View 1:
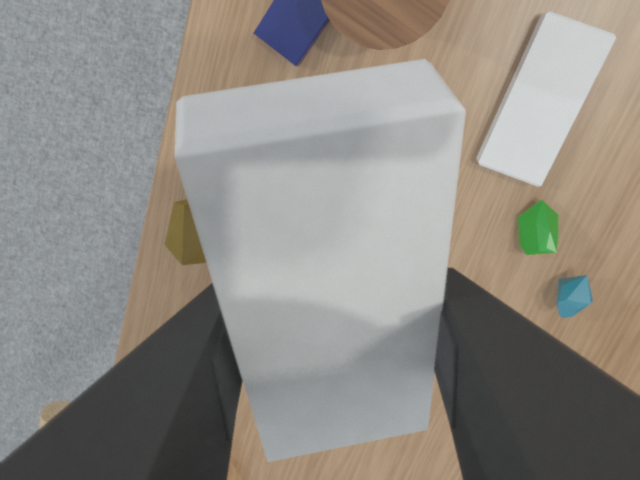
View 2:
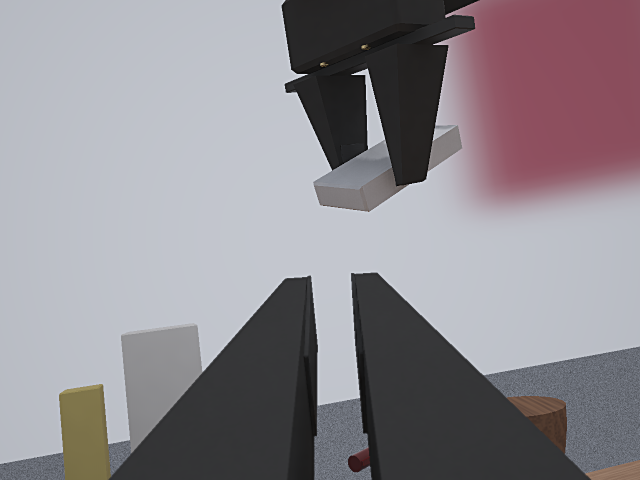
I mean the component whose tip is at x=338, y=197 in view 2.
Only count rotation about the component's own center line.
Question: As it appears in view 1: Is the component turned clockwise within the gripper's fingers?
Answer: No
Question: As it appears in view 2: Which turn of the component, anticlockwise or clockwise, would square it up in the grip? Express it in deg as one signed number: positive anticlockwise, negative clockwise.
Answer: 9
